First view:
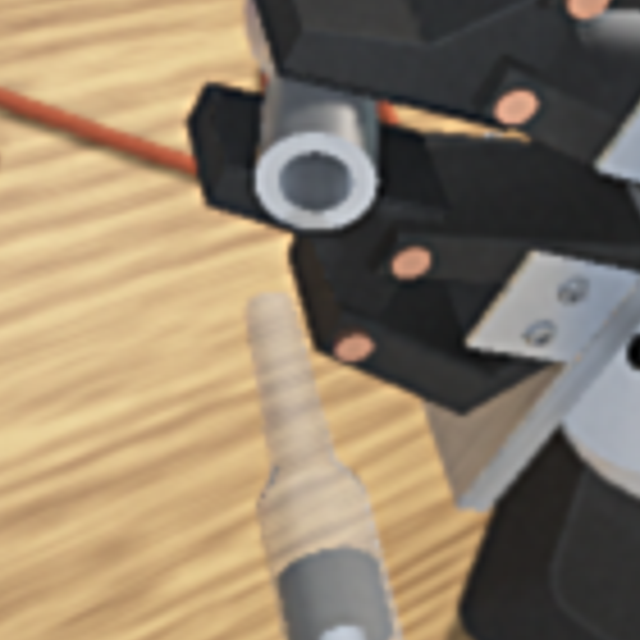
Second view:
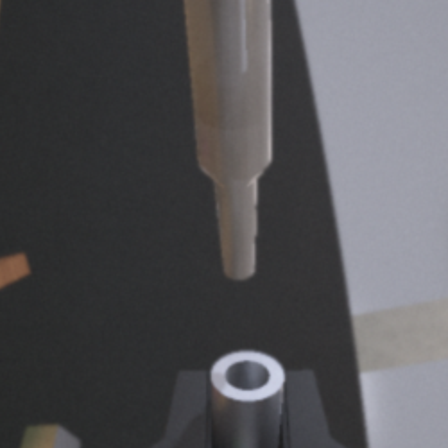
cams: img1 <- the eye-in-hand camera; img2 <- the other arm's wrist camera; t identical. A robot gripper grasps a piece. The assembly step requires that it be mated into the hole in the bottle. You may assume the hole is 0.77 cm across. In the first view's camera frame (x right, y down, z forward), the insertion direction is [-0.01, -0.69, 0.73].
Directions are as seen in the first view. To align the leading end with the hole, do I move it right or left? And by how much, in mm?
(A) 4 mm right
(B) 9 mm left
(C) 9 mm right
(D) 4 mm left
A
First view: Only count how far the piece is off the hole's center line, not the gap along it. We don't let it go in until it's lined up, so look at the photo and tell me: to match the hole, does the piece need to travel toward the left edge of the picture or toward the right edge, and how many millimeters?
Toward the right edge, 4 mm
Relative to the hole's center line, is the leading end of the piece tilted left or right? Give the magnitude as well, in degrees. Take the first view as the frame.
Left, 13.0 degrees
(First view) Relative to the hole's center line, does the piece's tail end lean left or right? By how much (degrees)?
Right, 13.0 degrees
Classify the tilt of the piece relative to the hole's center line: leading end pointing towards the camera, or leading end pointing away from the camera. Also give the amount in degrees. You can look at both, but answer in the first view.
Towards, 7.9 degrees
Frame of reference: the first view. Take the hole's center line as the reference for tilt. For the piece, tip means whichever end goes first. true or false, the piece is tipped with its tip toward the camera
true
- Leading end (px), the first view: x=269, y=308
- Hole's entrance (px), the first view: x=315, y=182
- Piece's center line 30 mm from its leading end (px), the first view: x=329, y=584
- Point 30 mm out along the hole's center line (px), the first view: x=303, y=386
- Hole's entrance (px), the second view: x=247, y=375
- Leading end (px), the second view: x=238, y=268
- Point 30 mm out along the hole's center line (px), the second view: x=251, y=219
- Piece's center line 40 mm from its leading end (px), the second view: x=228, y=32
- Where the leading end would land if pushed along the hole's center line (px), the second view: x=237, y=362
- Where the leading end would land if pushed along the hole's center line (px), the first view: x=280, y=182
